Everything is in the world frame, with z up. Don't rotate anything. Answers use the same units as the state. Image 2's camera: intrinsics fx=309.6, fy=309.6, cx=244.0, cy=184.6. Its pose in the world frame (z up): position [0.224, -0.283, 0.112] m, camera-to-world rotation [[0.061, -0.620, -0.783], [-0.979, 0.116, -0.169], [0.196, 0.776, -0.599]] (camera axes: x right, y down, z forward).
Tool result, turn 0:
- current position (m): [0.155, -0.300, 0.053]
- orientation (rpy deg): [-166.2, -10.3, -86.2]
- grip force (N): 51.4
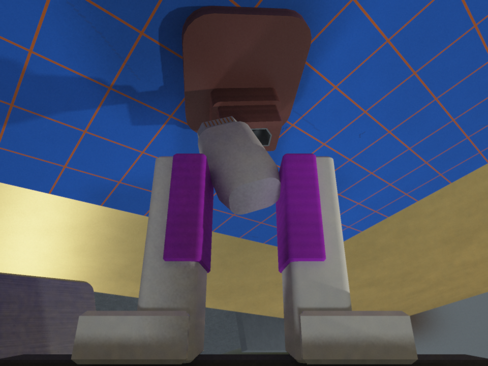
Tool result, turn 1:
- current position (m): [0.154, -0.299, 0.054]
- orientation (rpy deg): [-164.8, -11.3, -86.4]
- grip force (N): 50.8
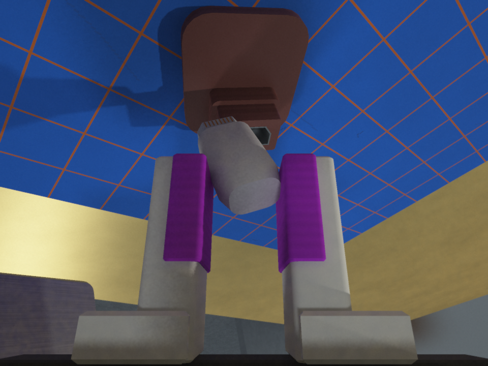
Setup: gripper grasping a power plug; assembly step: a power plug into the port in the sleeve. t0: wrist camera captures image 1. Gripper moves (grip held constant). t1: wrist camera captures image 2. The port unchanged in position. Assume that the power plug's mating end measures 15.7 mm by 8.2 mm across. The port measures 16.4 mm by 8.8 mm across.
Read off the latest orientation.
[-164.8, -11.3, -86.4]
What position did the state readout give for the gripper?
[0.154, -0.299, 0.054]
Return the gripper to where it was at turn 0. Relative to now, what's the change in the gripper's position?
[0.001, -0.001, -0.001]
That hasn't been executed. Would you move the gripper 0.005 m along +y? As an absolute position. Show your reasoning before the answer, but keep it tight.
Now at [0.154, -0.299, 0.054]
Move by [0.000, 0.005, 0.000]
x: 0.154 + 0.000 = 0.154
y: -0.299 + 0.005 = -0.294
z: 0.054 + 0.000 = 0.054
Final answer: [0.154, -0.294, 0.054]
